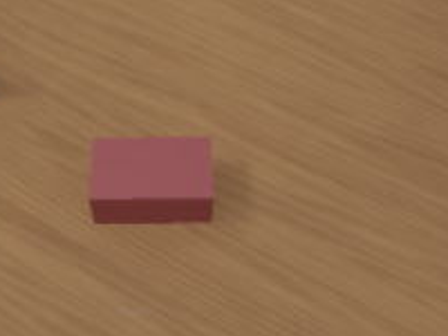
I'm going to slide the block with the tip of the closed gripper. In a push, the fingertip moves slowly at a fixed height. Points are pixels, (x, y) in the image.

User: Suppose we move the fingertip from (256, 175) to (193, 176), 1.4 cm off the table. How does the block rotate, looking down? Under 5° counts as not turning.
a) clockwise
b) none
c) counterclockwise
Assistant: b

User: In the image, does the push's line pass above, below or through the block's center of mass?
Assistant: Through it

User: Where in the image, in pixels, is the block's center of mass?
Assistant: (152, 180)

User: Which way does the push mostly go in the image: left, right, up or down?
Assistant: left
